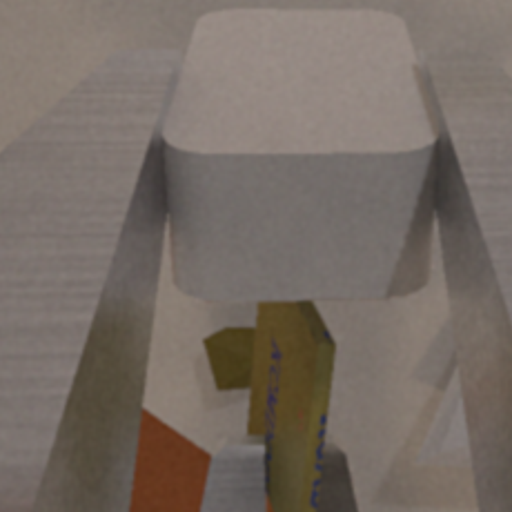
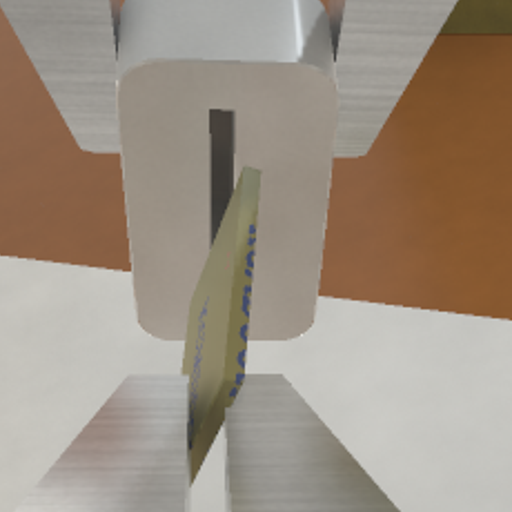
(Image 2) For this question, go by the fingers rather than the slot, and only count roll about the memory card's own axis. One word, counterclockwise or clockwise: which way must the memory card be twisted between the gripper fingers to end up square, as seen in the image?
counterclockwise

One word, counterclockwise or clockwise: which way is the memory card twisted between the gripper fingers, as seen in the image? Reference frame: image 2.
clockwise

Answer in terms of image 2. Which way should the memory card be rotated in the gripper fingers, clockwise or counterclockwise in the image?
Counterclockwise

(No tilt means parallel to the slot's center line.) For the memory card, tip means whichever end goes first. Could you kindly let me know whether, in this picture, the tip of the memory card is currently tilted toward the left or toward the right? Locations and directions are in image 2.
The tip is tilted toward the right.

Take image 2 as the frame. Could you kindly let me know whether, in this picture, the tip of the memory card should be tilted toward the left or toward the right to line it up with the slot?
The tip should be tilted toward the left.

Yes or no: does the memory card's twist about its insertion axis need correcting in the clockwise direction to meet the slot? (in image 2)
No

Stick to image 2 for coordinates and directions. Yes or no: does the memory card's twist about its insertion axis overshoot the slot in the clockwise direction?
Yes
